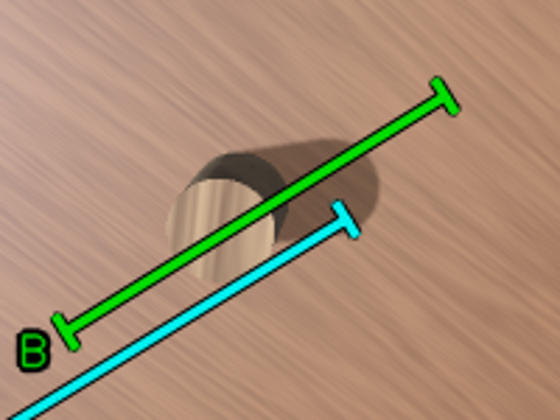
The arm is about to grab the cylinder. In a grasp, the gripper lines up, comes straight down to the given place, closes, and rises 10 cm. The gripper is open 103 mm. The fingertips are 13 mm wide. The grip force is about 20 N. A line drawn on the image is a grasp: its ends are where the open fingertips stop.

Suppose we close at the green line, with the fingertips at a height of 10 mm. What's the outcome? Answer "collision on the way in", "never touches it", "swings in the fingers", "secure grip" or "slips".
secure grip
